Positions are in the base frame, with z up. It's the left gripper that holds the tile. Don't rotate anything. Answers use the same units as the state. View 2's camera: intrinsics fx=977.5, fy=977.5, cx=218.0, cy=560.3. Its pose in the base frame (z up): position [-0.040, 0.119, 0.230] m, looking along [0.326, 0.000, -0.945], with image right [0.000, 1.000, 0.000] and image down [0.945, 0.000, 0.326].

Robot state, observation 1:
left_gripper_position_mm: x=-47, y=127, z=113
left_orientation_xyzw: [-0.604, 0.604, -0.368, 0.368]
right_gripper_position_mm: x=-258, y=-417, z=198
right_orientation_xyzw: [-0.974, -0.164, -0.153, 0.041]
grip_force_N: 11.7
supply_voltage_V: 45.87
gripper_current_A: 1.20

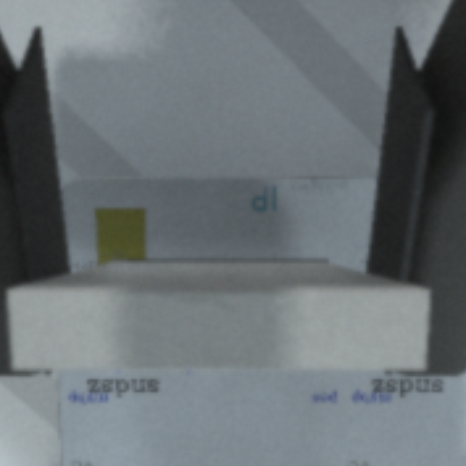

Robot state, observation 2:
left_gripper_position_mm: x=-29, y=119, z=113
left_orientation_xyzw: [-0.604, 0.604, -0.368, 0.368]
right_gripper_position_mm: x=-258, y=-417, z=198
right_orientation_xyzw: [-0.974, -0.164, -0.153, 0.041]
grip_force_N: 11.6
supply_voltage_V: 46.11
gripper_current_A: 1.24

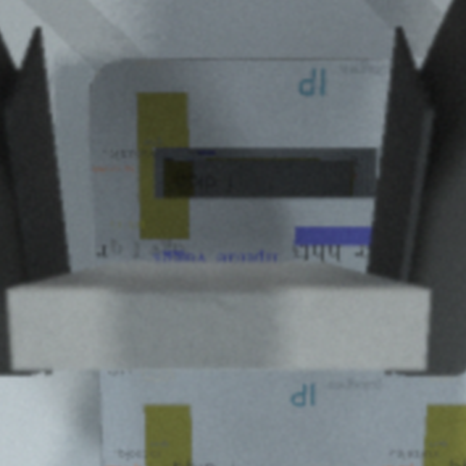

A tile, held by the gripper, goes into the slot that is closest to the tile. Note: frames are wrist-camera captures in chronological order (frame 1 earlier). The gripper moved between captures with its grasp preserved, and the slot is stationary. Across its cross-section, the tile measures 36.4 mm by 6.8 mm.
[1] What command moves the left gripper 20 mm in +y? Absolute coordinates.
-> x=-29, y=139, z=113
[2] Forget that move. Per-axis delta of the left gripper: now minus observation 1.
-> x=18, y=-8, z=0
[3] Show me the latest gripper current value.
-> 1.24 A
